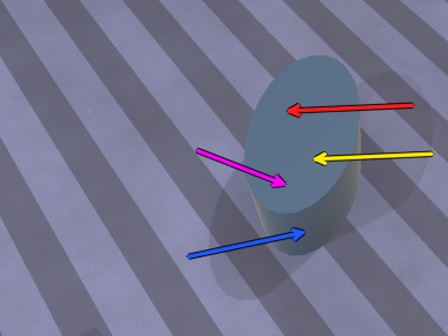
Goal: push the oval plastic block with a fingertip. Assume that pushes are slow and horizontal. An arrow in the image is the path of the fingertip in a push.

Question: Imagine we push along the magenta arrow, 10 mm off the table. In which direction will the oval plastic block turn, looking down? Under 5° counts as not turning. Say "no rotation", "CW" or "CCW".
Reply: CCW
